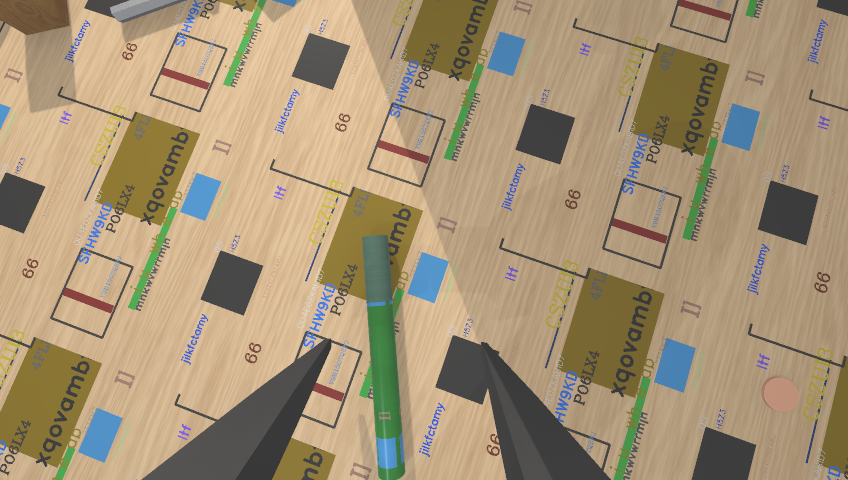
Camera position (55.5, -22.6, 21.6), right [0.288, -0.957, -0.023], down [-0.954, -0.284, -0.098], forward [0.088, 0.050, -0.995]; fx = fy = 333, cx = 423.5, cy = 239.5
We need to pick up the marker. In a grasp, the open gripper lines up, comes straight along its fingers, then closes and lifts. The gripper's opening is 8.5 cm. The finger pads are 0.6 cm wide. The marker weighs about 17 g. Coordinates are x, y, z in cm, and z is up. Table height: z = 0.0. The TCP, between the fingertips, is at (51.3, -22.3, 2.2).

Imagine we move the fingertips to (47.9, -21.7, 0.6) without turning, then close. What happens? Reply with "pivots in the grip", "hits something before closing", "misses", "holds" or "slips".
holds
